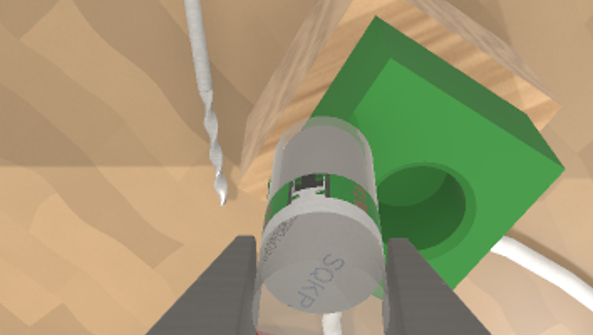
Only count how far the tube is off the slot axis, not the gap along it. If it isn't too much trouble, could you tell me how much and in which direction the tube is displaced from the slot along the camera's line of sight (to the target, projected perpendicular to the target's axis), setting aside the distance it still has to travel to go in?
17 mm toward the camera
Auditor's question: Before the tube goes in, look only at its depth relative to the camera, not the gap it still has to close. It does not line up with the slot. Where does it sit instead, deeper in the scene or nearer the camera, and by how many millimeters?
Nearer the camera, 17 mm
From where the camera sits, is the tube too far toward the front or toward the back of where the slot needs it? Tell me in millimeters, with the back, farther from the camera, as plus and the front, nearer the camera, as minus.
-17 mm
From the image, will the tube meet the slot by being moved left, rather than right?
No
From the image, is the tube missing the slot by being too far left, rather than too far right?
Yes
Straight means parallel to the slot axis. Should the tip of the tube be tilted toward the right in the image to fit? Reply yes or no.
no
